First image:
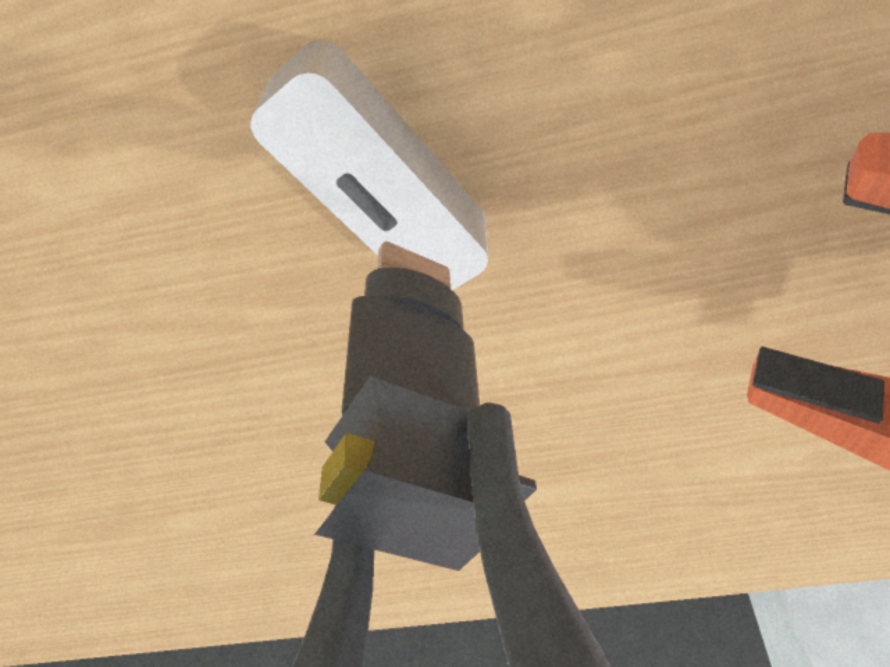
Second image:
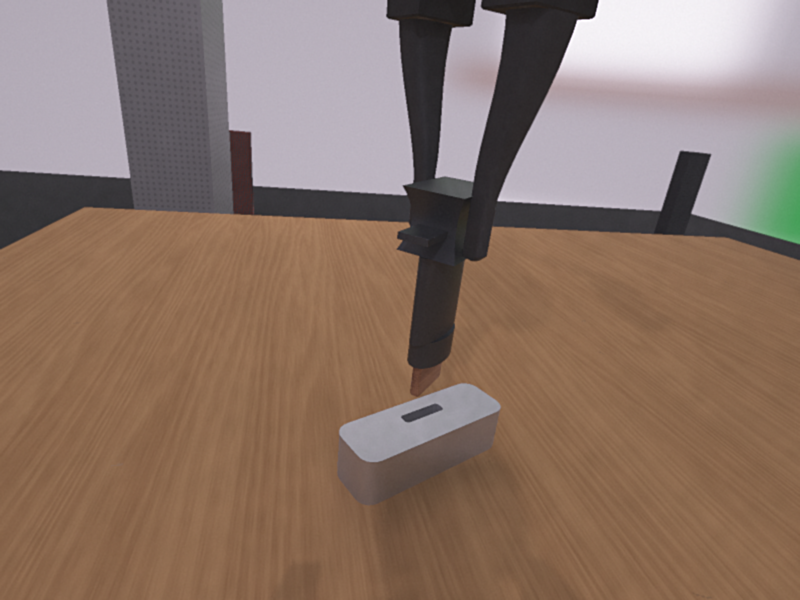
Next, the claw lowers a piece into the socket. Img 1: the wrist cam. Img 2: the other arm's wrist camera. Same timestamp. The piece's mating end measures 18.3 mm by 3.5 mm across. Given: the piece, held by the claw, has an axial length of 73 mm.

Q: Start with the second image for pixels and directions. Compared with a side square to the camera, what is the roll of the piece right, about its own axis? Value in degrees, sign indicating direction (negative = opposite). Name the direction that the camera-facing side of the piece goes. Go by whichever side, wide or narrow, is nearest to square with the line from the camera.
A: -24.0

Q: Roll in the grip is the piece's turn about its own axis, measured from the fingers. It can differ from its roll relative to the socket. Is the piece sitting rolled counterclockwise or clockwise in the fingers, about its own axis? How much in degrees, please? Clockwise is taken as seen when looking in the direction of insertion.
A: Counterclockwise, 26.2°

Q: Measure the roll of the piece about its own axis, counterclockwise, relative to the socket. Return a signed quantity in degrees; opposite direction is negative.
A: 22.4

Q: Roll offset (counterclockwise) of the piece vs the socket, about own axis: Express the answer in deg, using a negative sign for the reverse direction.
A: 22.4

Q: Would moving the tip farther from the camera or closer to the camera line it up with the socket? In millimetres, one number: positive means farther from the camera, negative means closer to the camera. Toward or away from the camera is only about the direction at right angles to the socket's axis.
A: 13.3

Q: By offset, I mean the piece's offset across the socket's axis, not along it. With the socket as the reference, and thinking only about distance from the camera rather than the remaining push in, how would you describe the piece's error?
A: Closer to the camera than the target

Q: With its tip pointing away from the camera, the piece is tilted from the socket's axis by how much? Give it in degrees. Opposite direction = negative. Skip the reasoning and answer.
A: 2.6

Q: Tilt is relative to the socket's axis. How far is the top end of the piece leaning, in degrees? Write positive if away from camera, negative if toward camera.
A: -2.6°

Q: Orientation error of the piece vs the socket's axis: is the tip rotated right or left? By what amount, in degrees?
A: Left, 0.5°

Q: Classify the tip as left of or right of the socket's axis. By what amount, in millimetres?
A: Left, 0.4 mm
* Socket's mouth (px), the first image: (367, 203)
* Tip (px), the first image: (414, 258)
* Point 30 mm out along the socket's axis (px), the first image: (355, 274)
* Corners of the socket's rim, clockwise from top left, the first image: (332, 182), (348, 170), (400, 223), (385, 233)
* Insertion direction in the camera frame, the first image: [0.01, -0.68, 0.73]
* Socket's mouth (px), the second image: (422, 412)
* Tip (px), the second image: (425, 384)
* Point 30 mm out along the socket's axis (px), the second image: (430, 349)
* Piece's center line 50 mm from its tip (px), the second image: (443, 257)
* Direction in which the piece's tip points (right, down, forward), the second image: [-0.10, 0.89, 0.44]
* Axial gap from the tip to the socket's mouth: 21.9 mm
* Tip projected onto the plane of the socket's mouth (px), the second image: (418, 432)
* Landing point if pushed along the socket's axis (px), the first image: (418, 208)

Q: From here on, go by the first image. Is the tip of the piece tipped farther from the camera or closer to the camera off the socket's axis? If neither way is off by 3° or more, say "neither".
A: neither
